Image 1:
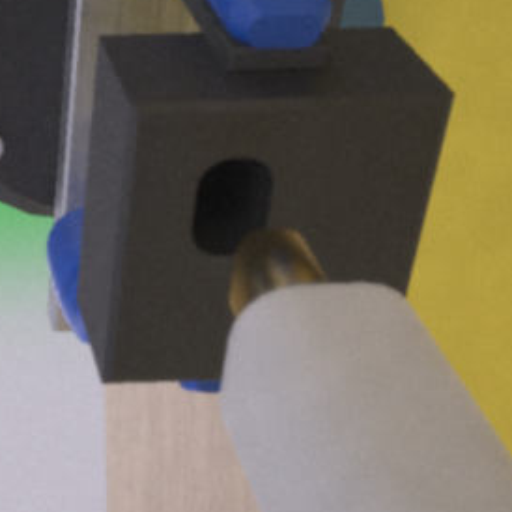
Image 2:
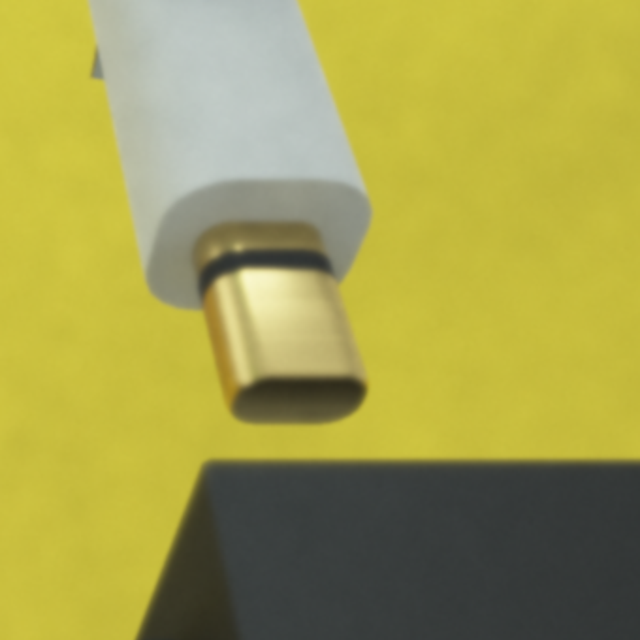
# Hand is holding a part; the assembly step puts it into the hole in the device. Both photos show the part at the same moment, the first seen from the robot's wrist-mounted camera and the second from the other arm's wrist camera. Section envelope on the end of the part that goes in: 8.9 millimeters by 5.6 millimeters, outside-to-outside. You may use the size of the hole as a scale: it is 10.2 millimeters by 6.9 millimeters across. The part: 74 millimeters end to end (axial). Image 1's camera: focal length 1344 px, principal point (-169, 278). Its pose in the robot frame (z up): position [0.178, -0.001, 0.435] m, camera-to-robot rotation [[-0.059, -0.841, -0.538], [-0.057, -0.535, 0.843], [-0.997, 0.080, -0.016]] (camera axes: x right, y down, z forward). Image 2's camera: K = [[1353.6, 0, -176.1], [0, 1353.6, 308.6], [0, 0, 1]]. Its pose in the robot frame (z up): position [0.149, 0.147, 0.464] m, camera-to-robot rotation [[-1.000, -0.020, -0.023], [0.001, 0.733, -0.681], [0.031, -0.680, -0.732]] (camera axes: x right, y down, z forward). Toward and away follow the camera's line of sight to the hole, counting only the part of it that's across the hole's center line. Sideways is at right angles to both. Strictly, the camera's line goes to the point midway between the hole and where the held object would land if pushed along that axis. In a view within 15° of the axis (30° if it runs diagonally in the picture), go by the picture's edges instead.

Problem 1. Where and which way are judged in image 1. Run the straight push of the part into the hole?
Yes. It's lined up and straight, so slide it straight in.

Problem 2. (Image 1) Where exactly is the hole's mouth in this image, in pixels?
(231, 208)

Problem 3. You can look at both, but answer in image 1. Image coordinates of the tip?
(265, 271)

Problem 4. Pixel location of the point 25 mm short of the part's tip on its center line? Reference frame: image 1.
(369, 468)

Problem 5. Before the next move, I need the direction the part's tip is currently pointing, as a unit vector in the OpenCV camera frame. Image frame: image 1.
[-0.01, -0.54, 0.84]

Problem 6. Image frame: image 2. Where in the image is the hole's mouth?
(339, 547)

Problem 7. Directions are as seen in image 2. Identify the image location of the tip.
(298, 400)

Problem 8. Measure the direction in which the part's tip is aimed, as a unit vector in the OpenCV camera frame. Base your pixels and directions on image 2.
[0.00, 0.76, -0.64]

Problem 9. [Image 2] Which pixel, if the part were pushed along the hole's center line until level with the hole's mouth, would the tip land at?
(339, 547)

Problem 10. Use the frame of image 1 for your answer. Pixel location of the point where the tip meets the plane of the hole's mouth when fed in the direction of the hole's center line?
(231, 208)

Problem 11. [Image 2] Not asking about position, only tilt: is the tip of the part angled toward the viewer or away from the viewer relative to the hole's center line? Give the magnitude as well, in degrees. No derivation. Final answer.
0.0°

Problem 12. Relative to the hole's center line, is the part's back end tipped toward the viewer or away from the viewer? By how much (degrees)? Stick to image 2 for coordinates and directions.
0.0°
